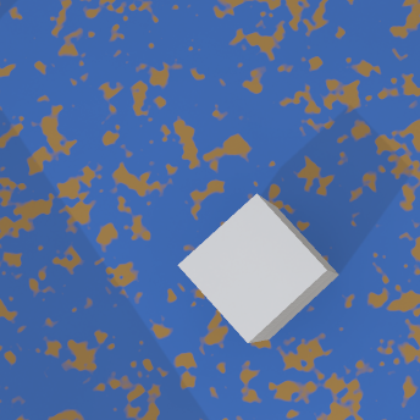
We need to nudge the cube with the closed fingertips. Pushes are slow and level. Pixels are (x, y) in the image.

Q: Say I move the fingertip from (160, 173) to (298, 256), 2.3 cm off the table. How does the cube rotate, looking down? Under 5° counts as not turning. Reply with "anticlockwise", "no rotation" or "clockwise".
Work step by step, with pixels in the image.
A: In the image, it goes mostly right.
The center of mass is at (263, 270). Projected to the push's height, it's at (258, 269).
The push's line passes above the center of mass.
Pushing right, above the center of mass, turns it clockwise.
Answer: clockwise
